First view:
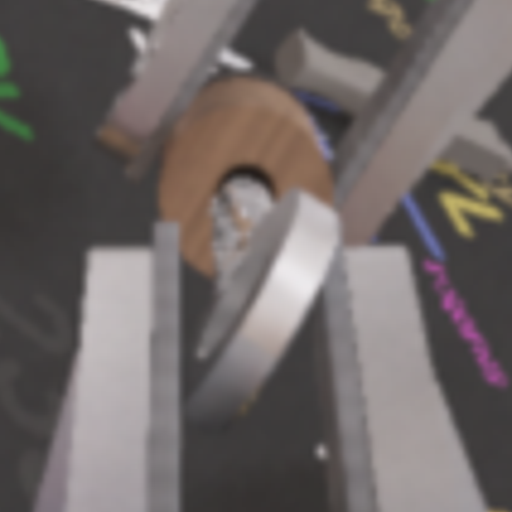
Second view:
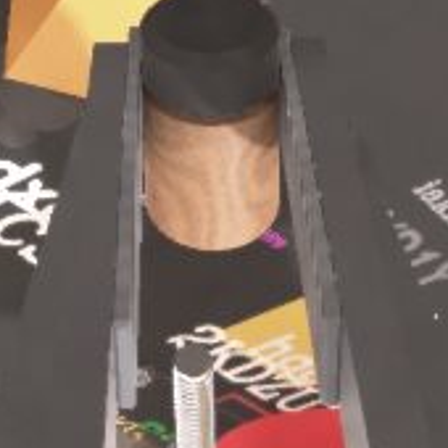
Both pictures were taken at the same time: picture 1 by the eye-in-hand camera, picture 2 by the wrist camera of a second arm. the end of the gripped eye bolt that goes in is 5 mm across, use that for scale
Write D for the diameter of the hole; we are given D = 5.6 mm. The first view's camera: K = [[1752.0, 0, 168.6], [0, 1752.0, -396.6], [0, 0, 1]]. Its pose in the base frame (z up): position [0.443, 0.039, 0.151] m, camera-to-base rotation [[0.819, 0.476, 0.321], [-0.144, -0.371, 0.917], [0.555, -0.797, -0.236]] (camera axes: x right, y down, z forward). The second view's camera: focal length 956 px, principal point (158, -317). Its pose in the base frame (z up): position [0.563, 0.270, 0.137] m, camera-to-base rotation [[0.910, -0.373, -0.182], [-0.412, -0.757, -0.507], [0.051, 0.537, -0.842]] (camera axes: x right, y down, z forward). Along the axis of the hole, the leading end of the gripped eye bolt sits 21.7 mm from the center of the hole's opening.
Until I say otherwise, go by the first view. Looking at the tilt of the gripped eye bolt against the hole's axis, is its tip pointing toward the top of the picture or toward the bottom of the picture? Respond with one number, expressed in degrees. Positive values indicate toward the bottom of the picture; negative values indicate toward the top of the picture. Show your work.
Tip at (242, 211)
30 mm back along its center line: (256, 324)
If it were straight, that would be at (256, 324)
The difference has a component of 0.0 px toward the bottom of the picture
At about 16.76 px/mm, that's 0.0 / 16.76 = 0.0 mm
Its back end leans asin(0.0 / 30) = 0° that way
Answer: 0
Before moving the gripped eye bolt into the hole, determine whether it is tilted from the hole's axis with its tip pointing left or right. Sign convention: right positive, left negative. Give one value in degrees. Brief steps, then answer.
Tip at (242, 211)
30 mm back along its center line: (256, 324)
If it were straight, that would be at (256, 324)
The difference has a component of 0.0 px right
At about 16.13 px/mm, that's 0.0 / 16.13 = 0.0 mm
Its back end leans asin(0.0 / 30) = 0° that way
Answer: 0
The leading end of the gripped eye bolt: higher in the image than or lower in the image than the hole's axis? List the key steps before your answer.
Tip at (242, 211), hole at (246, 194)
Gap along the axis ≈ 21.7 mm
Pushed straight in, it lands at (235, 156)
Its miss has a component of 38.5 px toward the top of the picture
Scale that way ≈ 11.29 px/mm
Offset = 38.5 / 11.29 = 3.4 mm
Answer: Higher
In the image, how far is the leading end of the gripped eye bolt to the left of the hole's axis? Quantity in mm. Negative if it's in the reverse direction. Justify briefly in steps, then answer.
Tip at (242, 211), hole at (246, 194)
Gap along the axis ≈ 21.7 mm
Pushed straight in, it lands at (235, 156)
Its miss has a component of 10.6 px left
Scale that way ≈ 10.96 px/mm
Offset = 10.6 / 10.96 = 1.0 mm
Answer: 1.0
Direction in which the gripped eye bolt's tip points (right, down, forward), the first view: [0.01, 0.11, 0.99]
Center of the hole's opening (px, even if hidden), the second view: (211, 195)
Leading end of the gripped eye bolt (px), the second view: (193, 360)
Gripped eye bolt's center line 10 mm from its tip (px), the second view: (194, 424)
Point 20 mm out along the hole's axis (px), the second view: (214, 331)
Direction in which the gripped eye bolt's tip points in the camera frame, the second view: [-0.03, -0.97, -0.24]
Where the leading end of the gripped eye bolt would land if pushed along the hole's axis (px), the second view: (189, 211)
